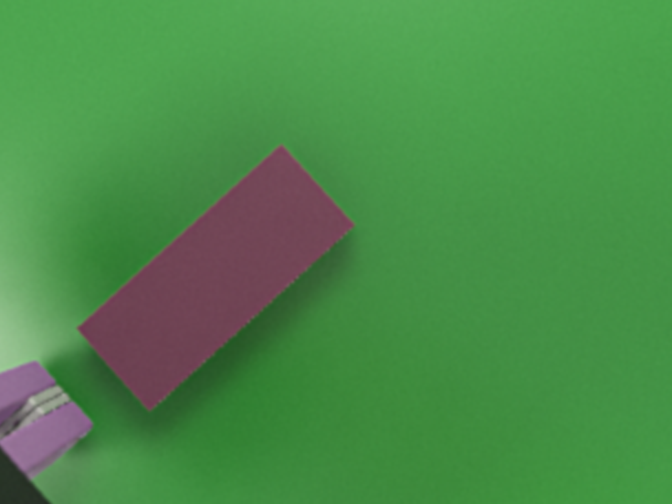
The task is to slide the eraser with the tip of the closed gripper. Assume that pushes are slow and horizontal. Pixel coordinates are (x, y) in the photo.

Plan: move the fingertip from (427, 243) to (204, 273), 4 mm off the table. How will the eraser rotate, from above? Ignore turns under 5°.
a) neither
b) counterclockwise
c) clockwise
b
